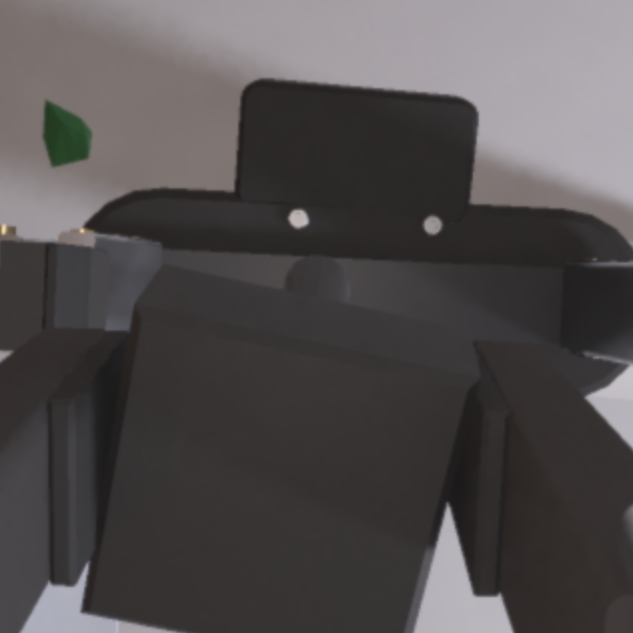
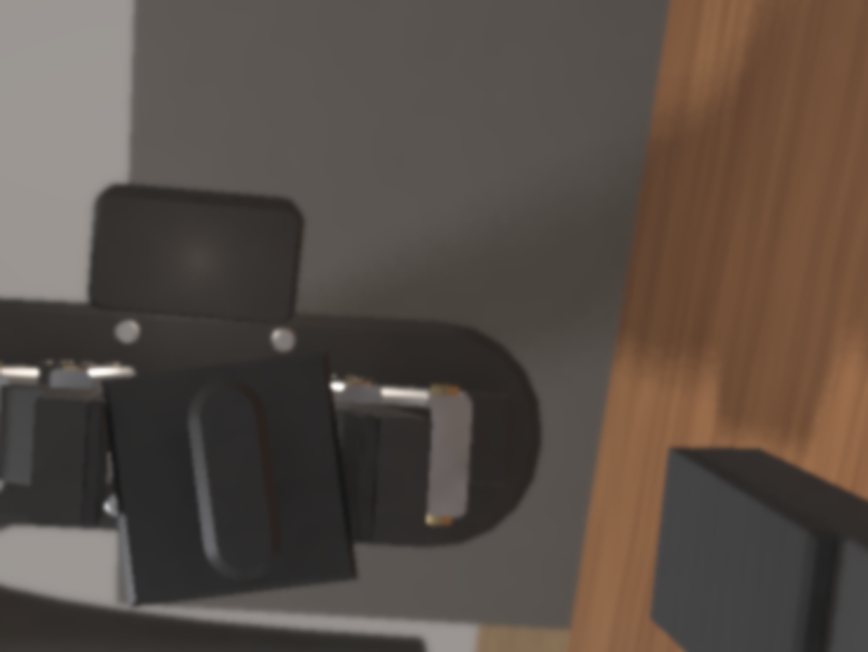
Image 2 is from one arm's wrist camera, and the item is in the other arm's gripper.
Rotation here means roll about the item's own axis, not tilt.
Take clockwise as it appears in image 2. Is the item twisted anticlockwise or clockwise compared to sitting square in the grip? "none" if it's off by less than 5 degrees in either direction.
Anticlockwise

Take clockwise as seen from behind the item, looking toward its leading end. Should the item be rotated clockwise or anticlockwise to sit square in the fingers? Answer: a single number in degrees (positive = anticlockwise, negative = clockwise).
+10

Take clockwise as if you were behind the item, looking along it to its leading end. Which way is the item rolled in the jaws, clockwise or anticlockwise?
Clockwise

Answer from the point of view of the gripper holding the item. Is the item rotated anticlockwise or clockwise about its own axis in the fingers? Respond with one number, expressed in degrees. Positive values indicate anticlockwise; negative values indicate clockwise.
-10
